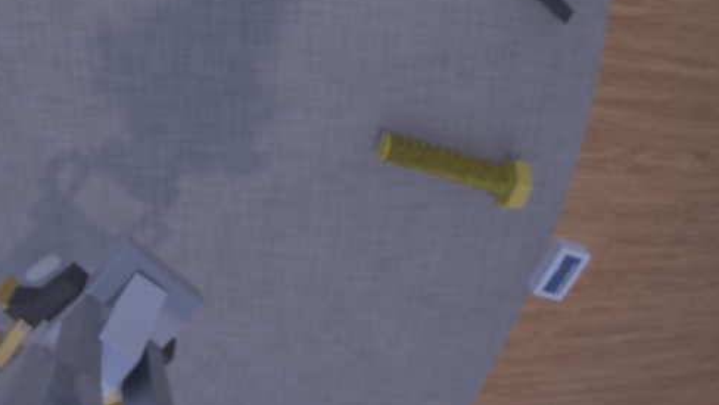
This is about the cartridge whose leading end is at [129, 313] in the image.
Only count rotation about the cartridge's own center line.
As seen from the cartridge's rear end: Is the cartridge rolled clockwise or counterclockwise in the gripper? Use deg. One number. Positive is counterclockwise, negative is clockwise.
11
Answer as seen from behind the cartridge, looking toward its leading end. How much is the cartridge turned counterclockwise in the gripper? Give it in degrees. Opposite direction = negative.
11
